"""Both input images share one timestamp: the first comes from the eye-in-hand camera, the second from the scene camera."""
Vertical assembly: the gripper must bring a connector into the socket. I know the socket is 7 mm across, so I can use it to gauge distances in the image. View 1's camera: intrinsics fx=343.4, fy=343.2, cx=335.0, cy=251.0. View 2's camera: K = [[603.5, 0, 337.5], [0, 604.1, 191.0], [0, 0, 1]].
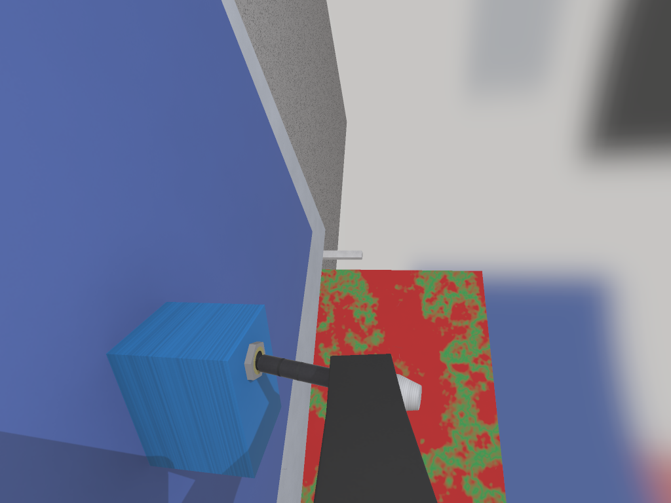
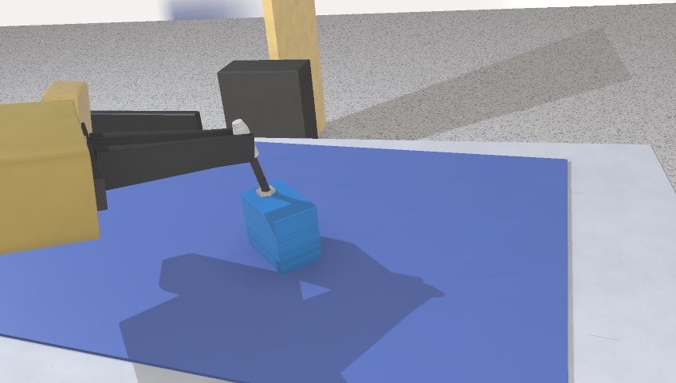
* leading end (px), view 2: x=265, y=189
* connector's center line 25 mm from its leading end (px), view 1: x=321, y=376
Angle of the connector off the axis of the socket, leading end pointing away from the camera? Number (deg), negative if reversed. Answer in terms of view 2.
4
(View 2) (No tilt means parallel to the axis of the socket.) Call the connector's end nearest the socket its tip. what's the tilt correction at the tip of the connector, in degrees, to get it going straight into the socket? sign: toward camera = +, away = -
+4°
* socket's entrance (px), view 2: x=265, y=189
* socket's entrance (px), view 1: x=258, y=360
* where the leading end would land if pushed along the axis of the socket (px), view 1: x=259, y=362
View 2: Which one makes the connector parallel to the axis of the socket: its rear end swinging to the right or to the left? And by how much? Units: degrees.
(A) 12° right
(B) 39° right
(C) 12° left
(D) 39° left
A
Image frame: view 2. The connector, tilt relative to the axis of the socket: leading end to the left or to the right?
right
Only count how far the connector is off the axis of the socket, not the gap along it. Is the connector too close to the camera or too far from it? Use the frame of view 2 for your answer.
Too close
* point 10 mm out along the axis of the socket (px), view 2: x=263, y=177
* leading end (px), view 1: x=260, y=362
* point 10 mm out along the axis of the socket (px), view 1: x=284, y=361
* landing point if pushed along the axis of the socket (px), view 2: x=265, y=190
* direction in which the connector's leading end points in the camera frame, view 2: [0.28, 0.80, 0.53]
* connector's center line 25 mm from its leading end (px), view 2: x=253, y=161
